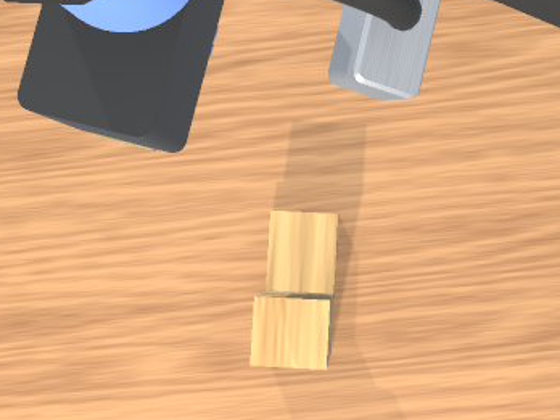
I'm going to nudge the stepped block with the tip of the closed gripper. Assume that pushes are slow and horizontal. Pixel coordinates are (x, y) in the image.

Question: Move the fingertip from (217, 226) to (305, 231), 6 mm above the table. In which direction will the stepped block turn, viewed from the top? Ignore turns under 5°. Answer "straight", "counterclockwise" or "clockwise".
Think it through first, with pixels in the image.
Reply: In the image, it goes mostly right.
The center of mass is at (296, 311). Projected to the push's height, it's at (299, 308).
The push's line passes above the center of mass.
Pushing right, above the center of mass, turns it clockwise.
Answer: clockwise
